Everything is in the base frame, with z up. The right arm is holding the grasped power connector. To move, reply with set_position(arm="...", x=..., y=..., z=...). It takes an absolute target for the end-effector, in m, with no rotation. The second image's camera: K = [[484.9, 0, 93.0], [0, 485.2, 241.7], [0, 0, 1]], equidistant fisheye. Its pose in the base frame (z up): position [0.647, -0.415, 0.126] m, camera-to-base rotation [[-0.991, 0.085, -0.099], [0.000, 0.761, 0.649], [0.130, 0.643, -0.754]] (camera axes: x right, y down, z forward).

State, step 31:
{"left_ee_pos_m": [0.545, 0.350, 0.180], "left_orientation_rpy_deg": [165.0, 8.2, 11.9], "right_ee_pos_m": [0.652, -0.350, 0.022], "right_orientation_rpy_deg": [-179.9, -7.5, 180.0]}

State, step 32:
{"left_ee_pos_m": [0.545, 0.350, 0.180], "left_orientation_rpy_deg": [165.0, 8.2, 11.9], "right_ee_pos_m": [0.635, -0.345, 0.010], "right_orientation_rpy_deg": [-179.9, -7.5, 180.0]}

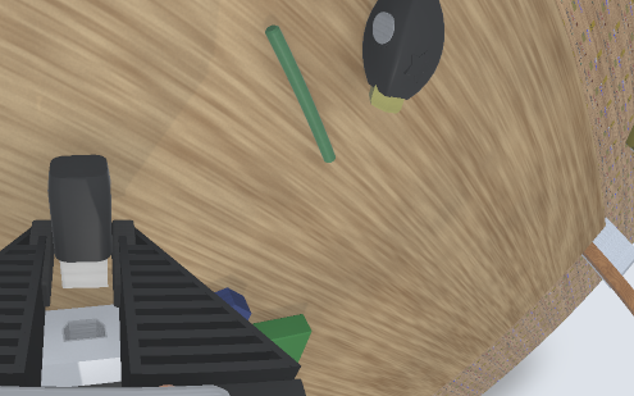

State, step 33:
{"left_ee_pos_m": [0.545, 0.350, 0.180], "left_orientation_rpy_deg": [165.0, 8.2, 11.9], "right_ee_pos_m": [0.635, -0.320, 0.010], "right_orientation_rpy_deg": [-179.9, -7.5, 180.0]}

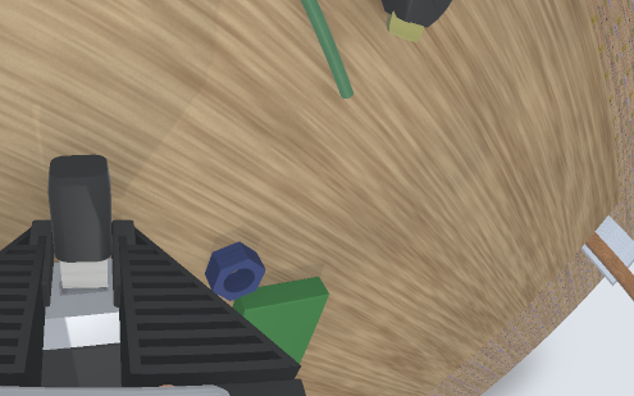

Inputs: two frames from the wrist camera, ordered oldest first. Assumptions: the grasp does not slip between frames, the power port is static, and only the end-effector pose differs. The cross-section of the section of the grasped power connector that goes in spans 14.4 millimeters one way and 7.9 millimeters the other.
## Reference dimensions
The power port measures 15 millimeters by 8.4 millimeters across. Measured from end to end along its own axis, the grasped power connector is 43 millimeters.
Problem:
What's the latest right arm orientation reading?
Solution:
[-179.9, -7.5, 180.0]

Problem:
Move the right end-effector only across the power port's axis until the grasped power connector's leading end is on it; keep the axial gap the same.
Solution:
set_position(arm="right", x=0.636, y=-0.320, z=0.007)

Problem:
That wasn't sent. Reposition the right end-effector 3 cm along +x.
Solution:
set_position(arm="right", x=0.665, y=-0.320, z=0.010)

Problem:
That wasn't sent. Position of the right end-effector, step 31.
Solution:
[0.652, -0.350, 0.022]
